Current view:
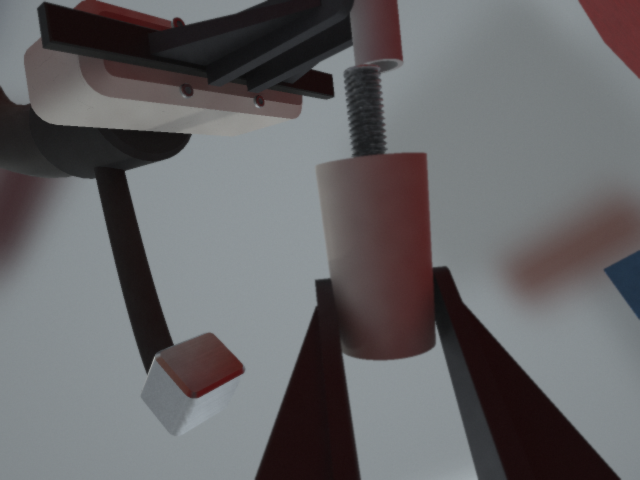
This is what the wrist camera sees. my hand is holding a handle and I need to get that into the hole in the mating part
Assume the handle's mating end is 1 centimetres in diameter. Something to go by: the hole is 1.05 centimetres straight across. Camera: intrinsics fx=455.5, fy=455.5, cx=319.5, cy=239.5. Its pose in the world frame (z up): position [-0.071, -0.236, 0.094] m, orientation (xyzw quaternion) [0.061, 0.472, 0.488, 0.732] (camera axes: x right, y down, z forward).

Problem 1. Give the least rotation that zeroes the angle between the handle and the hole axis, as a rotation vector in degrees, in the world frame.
[0, -1, 0]
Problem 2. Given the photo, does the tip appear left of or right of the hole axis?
left
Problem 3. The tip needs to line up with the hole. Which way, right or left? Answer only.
right
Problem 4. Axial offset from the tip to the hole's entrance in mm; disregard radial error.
3.0 mm
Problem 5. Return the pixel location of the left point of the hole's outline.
[360, 70]
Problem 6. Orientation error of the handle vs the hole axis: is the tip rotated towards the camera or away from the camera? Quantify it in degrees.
0°
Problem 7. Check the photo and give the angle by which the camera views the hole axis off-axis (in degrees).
74
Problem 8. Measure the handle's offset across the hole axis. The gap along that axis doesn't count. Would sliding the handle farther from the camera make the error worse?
No
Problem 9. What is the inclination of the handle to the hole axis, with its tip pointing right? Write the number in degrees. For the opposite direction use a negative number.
1
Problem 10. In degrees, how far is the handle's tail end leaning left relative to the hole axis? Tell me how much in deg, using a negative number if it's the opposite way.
1
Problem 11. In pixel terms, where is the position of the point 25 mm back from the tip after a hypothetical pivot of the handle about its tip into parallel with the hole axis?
[371, 166]
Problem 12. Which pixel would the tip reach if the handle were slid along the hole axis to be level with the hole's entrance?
[360, 58]
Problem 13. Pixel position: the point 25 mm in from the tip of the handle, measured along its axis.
[370, 166]
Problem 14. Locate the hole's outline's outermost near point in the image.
[379, 61]
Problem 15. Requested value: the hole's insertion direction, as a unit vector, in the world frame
[0.59, -0.62, -0.51]
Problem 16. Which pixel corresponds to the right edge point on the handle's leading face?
[380, 67]
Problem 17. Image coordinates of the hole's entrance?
[379, 67]
